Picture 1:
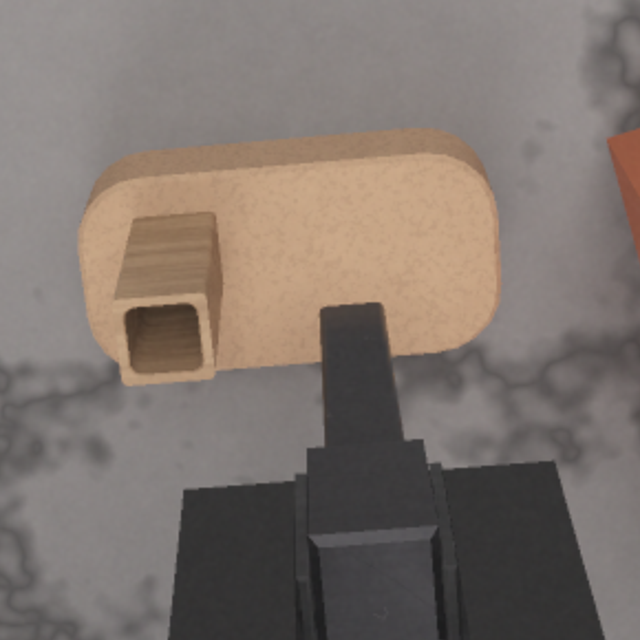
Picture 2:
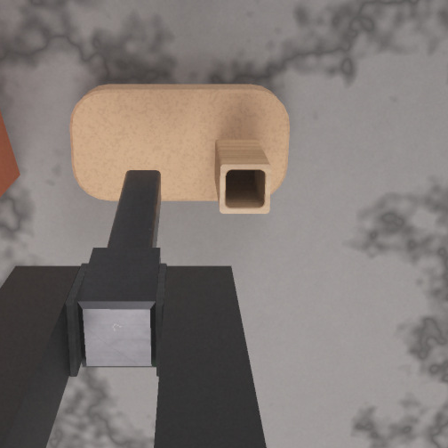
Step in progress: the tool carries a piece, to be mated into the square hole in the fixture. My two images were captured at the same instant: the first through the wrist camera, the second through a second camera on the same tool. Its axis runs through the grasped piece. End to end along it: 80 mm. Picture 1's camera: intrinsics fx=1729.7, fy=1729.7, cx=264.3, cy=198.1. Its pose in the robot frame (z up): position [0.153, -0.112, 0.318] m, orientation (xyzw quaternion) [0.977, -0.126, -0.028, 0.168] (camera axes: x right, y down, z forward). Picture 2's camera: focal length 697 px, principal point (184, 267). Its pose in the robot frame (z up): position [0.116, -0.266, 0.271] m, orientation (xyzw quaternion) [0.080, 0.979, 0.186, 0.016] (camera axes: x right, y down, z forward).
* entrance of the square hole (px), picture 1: (163, 339)
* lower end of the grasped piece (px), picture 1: (353, 334)
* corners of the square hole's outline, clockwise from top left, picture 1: (122, 309), (196, 303), (204, 370), (131, 376)
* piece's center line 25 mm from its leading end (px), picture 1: (359, 397)
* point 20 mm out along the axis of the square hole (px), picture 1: (154, 398)
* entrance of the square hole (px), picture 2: (245, 189)
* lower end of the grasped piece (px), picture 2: (143, 187)
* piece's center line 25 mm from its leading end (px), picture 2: (137, 220)
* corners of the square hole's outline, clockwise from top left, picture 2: (226, 169), (265, 169), (264, 208), (225, 208)
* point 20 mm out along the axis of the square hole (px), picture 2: (251, 209)
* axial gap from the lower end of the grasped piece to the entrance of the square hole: 1.6 mm
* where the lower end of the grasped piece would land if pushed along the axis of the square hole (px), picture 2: (143, 185)
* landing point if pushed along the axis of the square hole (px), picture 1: (353, 330)
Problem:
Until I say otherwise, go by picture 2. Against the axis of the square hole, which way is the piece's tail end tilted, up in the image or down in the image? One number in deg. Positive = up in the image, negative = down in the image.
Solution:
-4.4
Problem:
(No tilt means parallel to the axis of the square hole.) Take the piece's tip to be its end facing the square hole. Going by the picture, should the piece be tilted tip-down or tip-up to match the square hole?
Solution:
tip-down
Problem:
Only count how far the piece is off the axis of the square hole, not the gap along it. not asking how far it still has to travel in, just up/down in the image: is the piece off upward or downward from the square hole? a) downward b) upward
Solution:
b
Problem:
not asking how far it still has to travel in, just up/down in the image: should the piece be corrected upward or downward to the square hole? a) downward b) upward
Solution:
a
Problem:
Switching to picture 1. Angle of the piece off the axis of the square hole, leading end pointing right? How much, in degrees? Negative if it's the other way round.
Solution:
0.4
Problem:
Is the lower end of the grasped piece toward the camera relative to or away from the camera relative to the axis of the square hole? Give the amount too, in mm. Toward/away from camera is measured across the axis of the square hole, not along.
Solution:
2.8 mm toward
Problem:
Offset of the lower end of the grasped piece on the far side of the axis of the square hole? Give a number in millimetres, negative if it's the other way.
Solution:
-2.8
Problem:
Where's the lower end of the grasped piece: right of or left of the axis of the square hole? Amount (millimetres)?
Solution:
28.6 mm right
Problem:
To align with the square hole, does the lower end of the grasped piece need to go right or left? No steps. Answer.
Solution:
left
